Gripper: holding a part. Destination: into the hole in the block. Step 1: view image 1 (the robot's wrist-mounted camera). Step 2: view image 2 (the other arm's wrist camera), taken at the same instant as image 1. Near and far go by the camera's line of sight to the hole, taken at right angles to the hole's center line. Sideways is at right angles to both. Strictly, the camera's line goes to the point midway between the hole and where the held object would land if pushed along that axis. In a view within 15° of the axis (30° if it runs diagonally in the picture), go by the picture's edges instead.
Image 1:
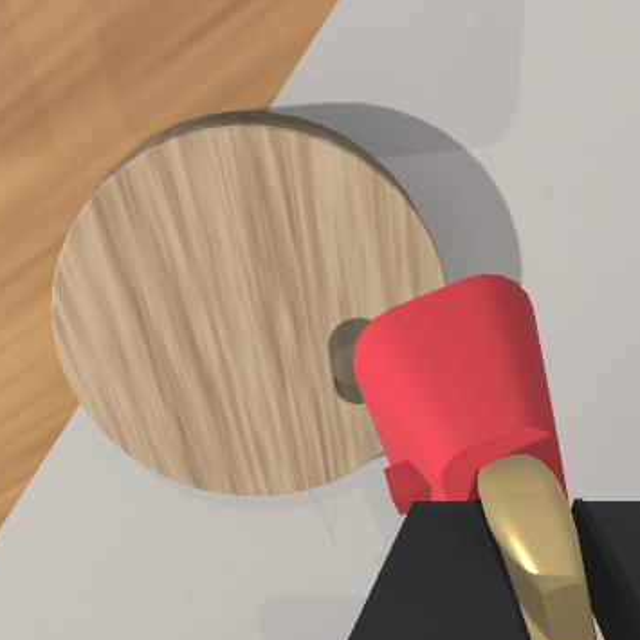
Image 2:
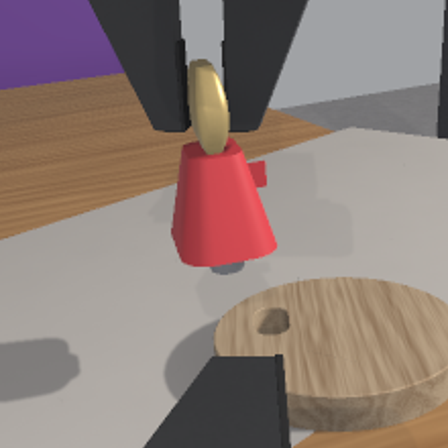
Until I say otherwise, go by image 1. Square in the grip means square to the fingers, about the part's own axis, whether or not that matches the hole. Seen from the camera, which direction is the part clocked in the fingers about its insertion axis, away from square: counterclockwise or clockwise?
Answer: counterclockwise

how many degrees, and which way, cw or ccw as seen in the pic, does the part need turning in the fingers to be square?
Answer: 22° cw

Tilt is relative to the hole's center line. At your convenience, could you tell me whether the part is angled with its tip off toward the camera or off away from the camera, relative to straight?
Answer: Away

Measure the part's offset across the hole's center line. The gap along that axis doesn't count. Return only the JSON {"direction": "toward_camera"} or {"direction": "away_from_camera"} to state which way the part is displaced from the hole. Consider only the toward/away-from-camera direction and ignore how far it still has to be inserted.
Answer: {"direction": "toward_camera"}

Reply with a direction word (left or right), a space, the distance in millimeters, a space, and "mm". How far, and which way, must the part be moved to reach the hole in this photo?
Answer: left 16 mm

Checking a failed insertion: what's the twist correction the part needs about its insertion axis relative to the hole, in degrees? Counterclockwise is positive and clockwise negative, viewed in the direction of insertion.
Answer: -12°

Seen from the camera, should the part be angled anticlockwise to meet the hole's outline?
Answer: No
